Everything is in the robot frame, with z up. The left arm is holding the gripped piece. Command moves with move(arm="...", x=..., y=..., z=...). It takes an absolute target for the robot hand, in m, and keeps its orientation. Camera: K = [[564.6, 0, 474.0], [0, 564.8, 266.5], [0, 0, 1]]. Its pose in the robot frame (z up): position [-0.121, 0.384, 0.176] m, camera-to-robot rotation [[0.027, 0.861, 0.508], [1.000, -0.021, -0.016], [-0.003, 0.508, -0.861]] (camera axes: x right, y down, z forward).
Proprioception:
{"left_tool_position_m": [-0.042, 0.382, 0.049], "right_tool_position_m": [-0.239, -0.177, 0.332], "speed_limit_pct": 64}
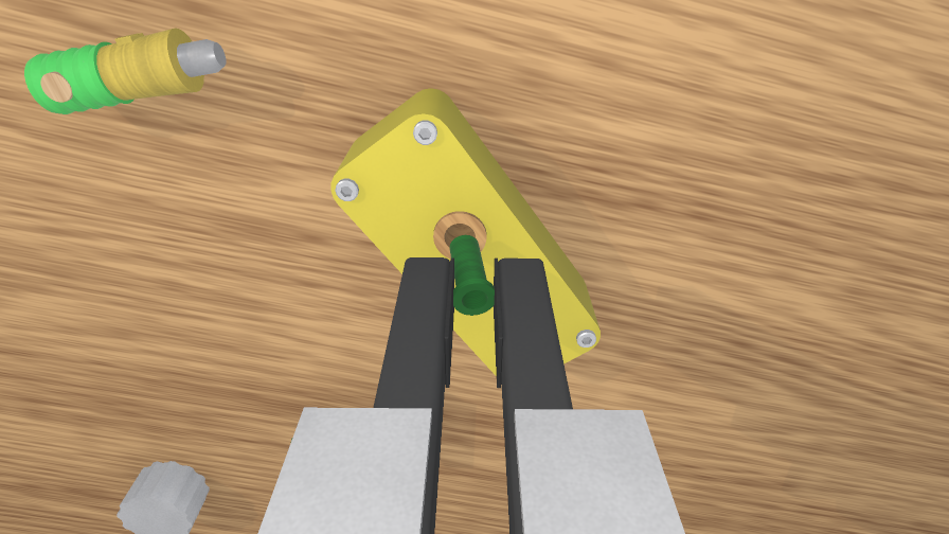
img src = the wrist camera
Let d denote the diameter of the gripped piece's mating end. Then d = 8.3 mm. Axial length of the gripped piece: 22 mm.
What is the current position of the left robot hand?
[-0.042, 0.382, 0.049]
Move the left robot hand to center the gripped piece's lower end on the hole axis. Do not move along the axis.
move(arm="left", x=-0.042, y=0.381, z=0.049)
